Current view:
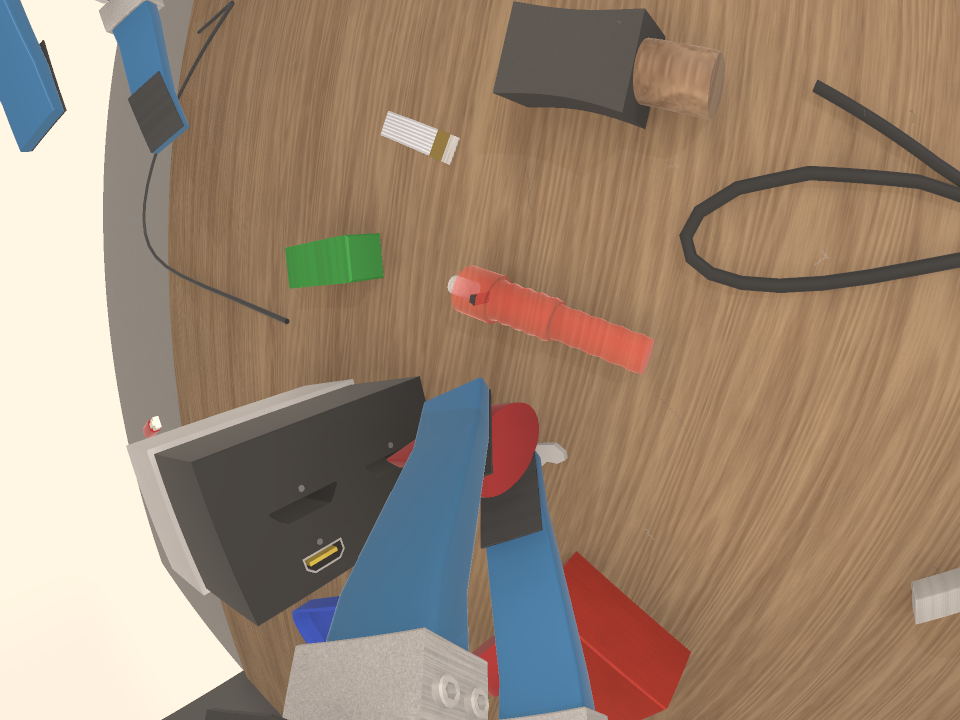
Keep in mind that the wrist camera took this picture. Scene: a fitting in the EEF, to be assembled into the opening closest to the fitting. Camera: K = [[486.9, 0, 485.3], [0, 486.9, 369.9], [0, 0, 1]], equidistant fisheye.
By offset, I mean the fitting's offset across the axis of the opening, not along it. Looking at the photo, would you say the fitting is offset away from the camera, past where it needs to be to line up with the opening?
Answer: No

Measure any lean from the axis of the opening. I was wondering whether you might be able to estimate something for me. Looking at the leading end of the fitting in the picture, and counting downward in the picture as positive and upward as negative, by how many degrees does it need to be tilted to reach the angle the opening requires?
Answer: -2°

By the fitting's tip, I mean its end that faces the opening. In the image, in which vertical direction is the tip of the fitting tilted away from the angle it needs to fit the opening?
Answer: Down

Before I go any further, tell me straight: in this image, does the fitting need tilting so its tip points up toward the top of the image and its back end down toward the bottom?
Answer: Yes

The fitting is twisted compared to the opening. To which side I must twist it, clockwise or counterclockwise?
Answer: Clockwise

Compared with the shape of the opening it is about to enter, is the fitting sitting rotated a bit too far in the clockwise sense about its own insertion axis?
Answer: No

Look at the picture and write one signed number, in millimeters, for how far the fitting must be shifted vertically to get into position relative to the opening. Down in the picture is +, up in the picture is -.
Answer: +4 mm

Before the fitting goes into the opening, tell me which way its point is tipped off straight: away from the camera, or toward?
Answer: Toward

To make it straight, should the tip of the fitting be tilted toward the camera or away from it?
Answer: The tip should be tilted 3° away from the camera.
